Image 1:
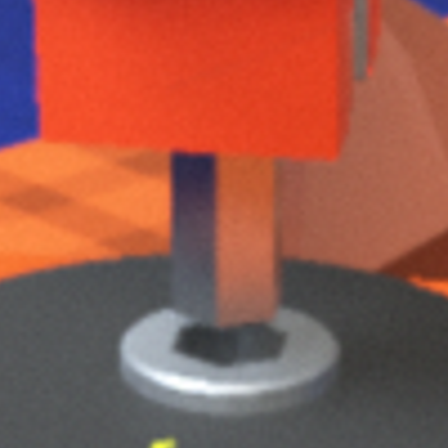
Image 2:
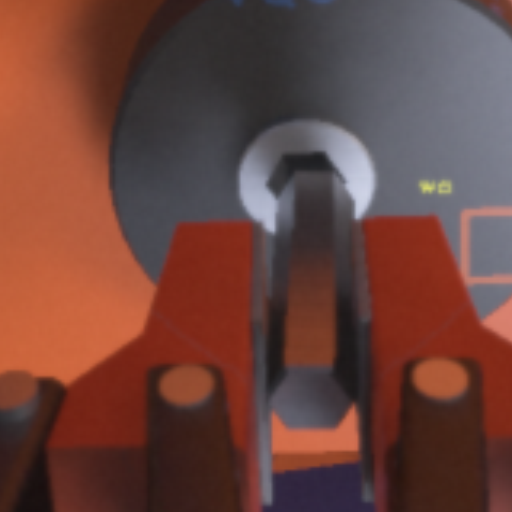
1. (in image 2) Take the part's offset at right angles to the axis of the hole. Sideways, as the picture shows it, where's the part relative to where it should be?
Too far right
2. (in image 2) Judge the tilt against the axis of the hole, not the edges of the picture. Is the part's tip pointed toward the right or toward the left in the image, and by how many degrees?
Toward the right, 3°
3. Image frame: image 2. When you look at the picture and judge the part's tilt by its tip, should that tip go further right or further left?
The tip should go further left.
